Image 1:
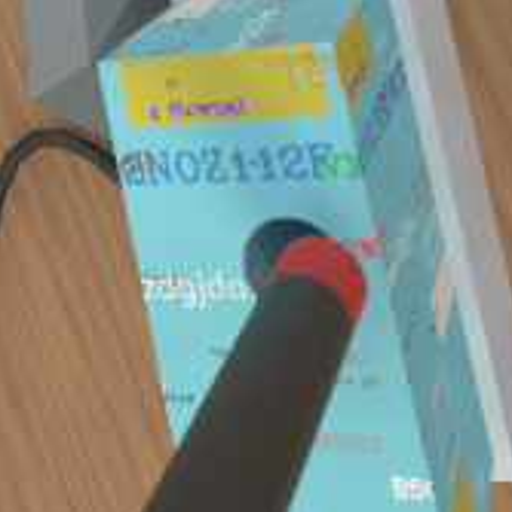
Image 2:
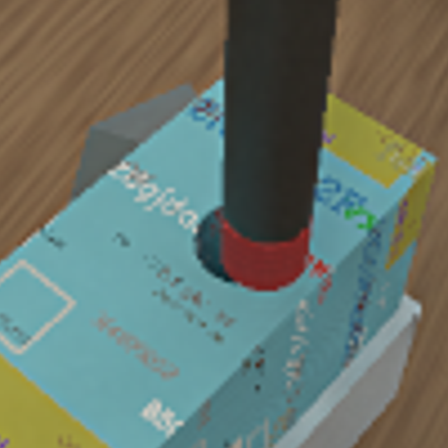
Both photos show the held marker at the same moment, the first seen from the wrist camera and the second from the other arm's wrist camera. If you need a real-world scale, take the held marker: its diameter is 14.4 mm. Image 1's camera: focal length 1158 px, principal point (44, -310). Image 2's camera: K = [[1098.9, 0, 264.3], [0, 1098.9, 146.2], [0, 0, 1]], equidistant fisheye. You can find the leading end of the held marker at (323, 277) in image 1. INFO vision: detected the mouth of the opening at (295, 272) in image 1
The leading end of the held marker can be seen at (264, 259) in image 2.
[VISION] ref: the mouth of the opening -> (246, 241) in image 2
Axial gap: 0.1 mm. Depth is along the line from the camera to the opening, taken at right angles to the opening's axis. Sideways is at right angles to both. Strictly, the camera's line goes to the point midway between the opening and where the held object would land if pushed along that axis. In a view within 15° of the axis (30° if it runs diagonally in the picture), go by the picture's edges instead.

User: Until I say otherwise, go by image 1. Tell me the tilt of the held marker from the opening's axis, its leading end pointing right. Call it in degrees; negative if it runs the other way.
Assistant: 0
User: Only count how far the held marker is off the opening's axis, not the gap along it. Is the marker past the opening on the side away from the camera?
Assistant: No
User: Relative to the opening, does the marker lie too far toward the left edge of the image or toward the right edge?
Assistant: It lies too far toward the right edge.
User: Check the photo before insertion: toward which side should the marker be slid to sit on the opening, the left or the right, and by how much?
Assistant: The left, 4.2 mm
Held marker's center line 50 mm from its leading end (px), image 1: (239, 463)
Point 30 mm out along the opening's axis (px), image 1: (246, 368)
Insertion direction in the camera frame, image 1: [0.43, 0.00, 0.90]
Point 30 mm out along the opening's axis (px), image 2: (252, 122)
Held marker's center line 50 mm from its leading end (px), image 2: (279, 41)
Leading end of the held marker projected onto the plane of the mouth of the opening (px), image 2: (264, 259)
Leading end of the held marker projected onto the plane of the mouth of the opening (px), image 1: (323, 277)
